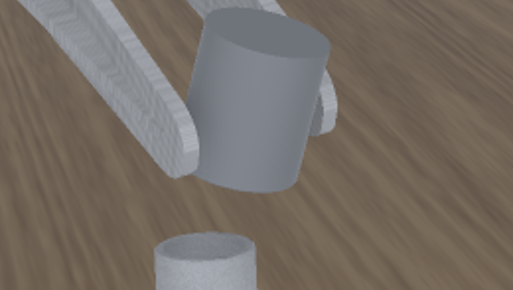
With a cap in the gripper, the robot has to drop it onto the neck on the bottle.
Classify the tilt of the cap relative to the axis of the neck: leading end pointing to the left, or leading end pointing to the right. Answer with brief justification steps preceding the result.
Leading end at (236, 165)
20 mm back along its center line: (257, 77)
If it were straight, that would be at (231, 70)
The difference has a component of 25.4 px to the right
At about 5.07 px/mm, that's 25.4 / 5.07 = 5.0 mm
Its tail end leans asin(5.0 / 20) = 14° that way, so its leading end points to the left
So: Left
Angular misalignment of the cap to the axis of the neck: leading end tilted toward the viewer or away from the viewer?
Away
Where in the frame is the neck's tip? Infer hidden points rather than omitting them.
(204, 246)
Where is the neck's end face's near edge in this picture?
(205, 260)
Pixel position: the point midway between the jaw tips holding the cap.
(261, 139)
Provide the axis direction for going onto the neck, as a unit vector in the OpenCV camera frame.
[-0.02, 0.96, 0.27]
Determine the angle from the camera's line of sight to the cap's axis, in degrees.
67
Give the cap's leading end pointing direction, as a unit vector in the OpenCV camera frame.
[-0.30, 0.89, 0.34]
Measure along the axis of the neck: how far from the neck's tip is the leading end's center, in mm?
17.5 mm
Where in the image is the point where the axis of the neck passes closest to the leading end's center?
(200, 164)
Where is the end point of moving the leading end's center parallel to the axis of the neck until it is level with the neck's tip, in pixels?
(239, 247)
